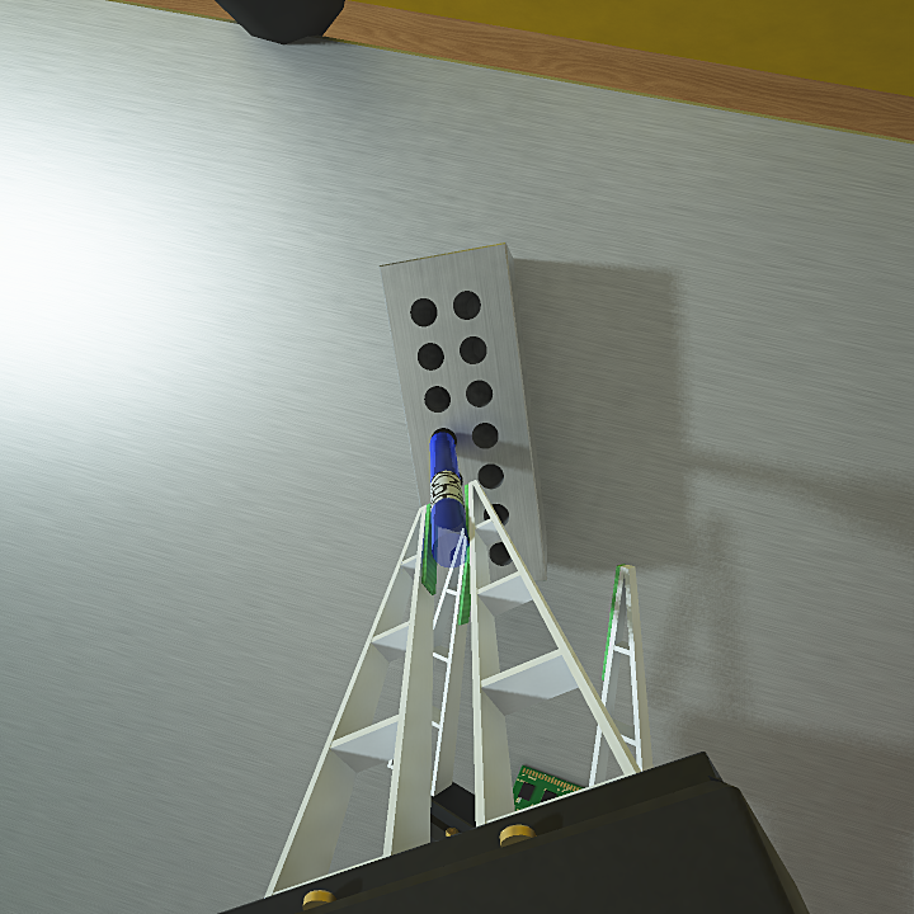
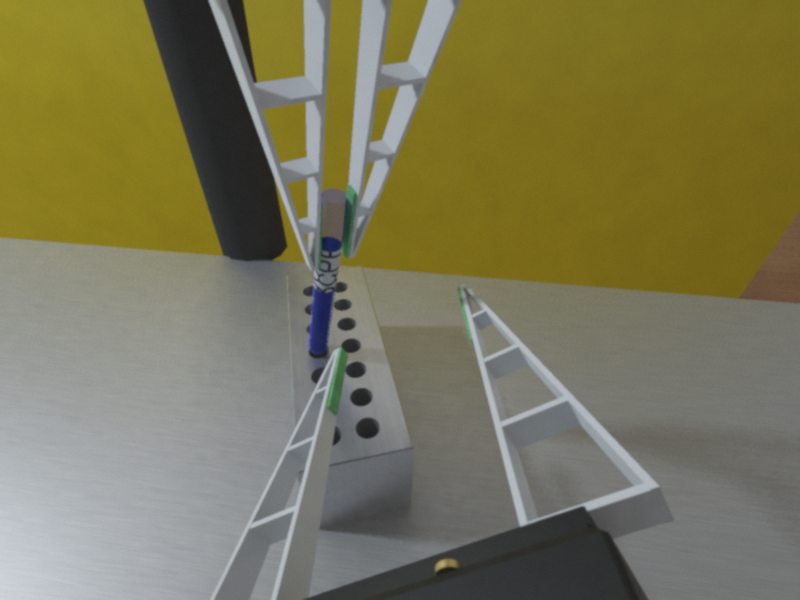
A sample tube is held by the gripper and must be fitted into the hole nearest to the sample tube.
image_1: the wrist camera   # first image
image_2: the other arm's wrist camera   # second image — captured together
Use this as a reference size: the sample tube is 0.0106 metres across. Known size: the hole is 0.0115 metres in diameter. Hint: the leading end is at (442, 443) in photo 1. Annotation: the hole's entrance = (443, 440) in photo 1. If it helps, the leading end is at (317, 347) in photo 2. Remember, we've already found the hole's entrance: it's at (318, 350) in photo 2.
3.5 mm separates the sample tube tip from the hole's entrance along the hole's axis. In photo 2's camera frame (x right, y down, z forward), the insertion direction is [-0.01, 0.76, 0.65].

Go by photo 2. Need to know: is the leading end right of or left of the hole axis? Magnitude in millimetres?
0 mm

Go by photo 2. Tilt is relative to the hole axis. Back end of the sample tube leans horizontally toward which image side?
Right

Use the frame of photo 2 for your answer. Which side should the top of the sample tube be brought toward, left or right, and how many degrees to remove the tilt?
Left, 10°

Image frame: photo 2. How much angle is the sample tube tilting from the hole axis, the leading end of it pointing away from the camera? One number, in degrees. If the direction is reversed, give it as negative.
+8

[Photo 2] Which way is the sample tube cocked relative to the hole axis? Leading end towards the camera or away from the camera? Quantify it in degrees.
away, 8 degrees
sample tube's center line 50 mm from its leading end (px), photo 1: (445, 486)
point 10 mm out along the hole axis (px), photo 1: (439, 445)
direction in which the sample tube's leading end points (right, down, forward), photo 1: [-0.04, -0.34, 0.94]
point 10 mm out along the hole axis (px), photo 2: (316, 338)
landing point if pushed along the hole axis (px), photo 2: (318, 351)
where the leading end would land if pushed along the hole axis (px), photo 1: (443, 441)
